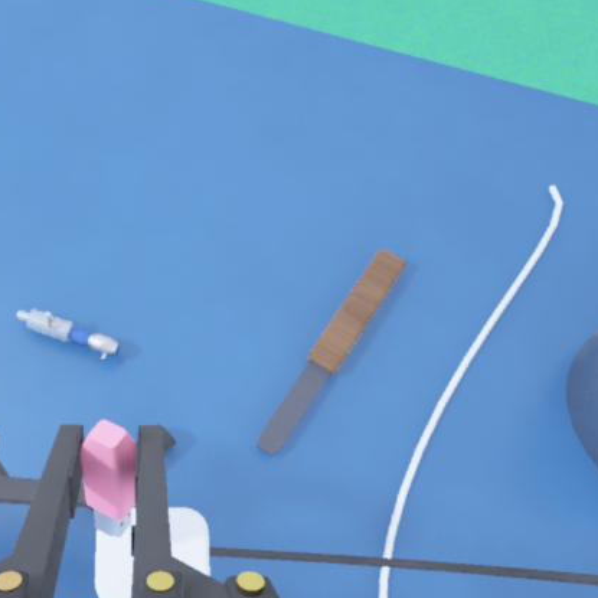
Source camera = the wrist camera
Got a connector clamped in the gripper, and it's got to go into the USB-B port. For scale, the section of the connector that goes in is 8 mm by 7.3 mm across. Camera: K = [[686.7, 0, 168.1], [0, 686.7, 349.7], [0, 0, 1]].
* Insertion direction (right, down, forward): [0.02, 0.33, 0.94]
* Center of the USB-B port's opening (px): x=144, y=540
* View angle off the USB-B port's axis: 5 degrees

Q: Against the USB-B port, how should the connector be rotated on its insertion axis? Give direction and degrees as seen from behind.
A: Anticlockwise 31°

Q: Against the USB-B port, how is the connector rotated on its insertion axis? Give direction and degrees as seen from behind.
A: Clockwise 31°
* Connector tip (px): x=115, y=524
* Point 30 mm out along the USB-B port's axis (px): x=138, y=532

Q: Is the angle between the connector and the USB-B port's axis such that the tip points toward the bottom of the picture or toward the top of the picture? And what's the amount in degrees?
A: 26 degrees down

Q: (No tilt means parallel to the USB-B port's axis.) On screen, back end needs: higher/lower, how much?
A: Lower, 26°
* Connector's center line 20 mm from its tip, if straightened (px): x=107, y=516

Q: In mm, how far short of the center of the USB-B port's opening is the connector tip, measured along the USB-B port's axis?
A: Unclear when looking along the axis: probably 6 to 27 mm. A look from the side would help.
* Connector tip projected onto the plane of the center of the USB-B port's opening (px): x=118, y=527

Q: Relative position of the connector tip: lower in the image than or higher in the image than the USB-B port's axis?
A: Higher

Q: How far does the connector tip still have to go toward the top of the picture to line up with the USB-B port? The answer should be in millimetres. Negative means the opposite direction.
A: -4
